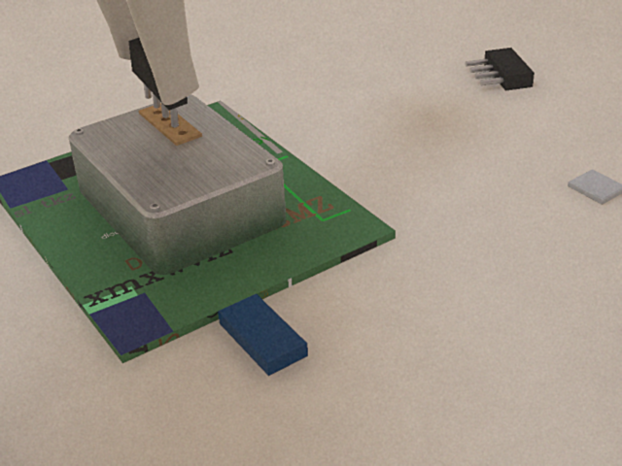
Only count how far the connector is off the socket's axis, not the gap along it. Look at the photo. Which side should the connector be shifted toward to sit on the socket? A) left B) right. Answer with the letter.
B
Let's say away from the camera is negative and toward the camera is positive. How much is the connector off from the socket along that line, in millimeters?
+6.6 mm
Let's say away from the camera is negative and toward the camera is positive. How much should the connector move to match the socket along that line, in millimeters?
-6.6 mm
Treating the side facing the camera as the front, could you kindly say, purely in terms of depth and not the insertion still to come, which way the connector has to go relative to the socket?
Toward the back
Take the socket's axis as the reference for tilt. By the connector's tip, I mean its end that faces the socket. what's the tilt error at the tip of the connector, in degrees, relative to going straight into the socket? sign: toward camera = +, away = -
-10°
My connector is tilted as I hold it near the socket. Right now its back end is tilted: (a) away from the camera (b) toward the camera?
b
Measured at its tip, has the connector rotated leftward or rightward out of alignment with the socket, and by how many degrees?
Leftward, 3°
